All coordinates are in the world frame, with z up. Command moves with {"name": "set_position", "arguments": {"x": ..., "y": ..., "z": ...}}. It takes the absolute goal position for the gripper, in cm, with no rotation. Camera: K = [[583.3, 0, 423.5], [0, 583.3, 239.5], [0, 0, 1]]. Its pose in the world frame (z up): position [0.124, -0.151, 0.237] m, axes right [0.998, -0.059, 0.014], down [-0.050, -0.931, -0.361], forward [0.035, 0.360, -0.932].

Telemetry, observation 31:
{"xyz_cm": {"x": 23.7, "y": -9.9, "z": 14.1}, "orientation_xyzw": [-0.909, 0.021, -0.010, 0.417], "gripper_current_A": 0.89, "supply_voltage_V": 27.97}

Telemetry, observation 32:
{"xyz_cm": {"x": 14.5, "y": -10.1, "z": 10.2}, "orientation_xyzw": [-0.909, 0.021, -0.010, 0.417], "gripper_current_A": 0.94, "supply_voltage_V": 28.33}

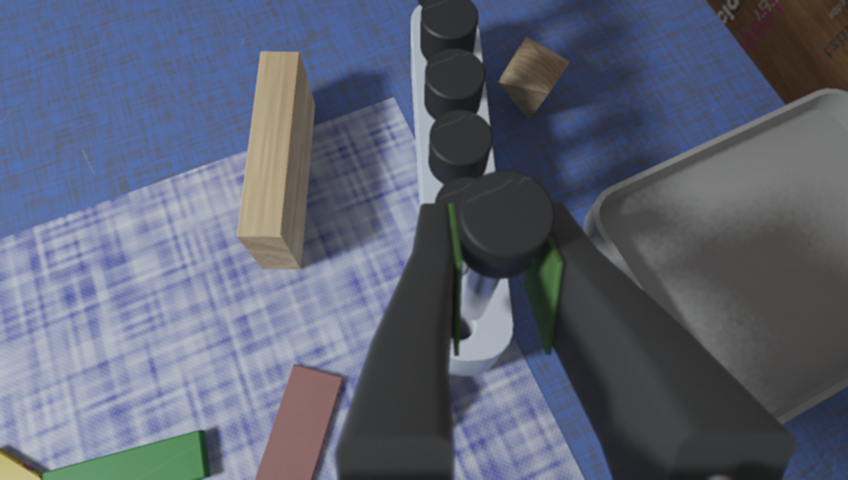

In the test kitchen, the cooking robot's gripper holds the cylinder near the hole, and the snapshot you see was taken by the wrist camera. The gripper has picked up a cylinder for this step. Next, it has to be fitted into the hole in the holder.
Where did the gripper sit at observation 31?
{"x": 23.7, "y": -9.9, "z": 14.1}
